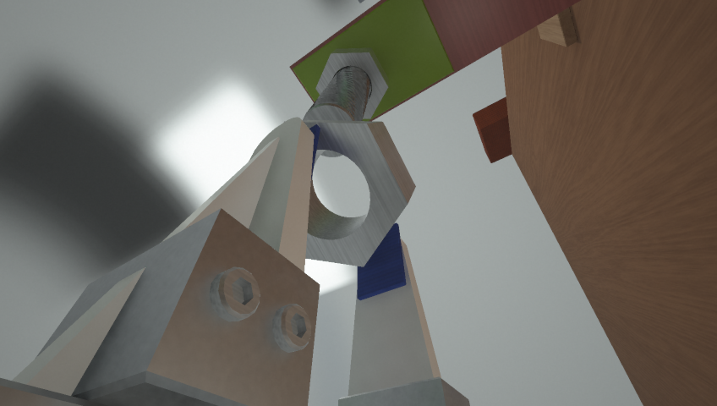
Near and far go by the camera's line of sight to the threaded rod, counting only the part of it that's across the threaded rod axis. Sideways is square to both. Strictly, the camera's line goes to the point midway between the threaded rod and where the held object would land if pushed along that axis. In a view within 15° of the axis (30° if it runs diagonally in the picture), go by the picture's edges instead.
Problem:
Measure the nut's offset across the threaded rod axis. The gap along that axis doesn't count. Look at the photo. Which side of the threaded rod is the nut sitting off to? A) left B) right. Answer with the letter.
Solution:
B
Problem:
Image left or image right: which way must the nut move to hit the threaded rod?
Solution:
Image left
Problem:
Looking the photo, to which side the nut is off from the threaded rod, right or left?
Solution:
Right
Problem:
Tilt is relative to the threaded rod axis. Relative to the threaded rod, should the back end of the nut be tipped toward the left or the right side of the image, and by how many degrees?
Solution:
Toward the right side, 15 degrees
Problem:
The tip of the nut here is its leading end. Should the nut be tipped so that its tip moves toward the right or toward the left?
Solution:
Its tip should move toward the left.
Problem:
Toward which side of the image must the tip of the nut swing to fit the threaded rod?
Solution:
Left
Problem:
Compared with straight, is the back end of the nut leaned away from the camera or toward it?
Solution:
Toward the camera
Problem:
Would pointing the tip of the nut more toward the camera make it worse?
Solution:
No
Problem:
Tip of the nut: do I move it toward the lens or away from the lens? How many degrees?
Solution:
Toward the lens, 12°
